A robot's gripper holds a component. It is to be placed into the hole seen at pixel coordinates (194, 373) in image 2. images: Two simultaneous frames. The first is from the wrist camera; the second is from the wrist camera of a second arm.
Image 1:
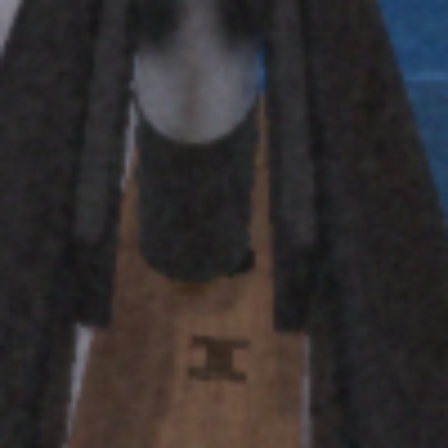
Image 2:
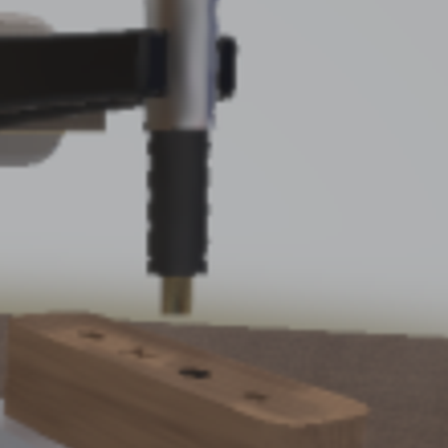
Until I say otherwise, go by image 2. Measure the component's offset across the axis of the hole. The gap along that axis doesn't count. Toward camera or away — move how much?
10 mm toward the camera.
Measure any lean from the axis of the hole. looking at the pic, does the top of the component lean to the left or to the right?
left
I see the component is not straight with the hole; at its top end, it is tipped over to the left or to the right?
It is tipped to the left.
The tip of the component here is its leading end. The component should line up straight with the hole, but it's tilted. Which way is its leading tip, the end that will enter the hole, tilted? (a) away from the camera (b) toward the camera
b
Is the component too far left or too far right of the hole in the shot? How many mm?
Left, 4 mm
